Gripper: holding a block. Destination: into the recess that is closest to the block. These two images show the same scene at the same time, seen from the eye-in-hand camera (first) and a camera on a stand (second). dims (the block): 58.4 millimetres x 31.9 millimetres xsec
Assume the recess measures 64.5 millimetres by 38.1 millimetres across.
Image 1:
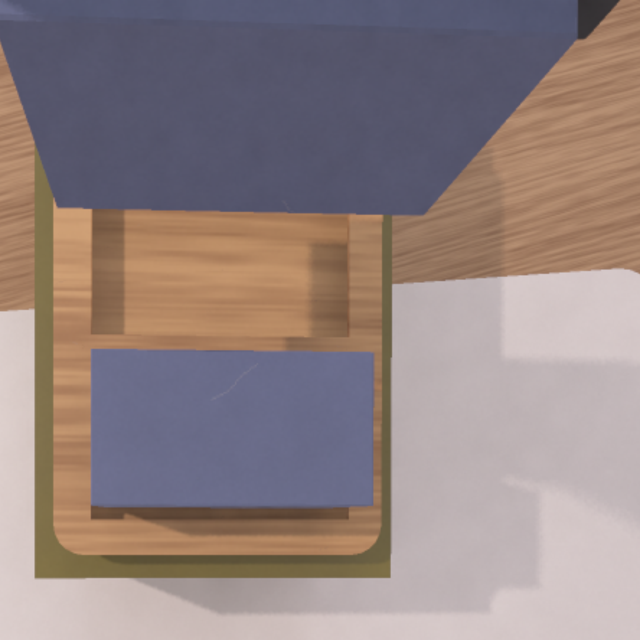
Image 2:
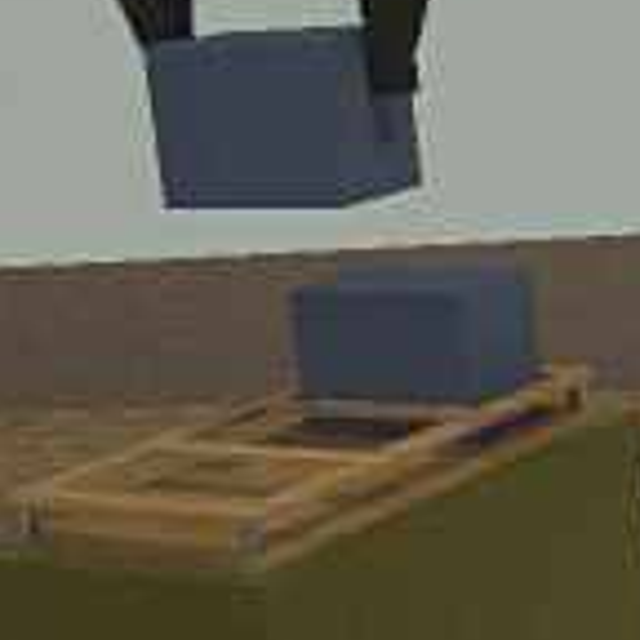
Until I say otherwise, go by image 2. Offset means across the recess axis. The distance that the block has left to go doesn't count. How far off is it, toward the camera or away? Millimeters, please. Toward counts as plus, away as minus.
+1.5 mm

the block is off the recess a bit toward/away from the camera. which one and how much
toward, 1.5 mm

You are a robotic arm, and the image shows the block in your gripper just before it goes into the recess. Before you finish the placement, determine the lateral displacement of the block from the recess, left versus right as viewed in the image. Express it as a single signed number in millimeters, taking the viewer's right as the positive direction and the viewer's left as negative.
+1.2 mm

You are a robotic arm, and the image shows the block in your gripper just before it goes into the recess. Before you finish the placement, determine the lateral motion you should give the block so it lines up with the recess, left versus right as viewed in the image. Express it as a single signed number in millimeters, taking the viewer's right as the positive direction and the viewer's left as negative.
-1.2 mm

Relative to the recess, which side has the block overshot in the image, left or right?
Right
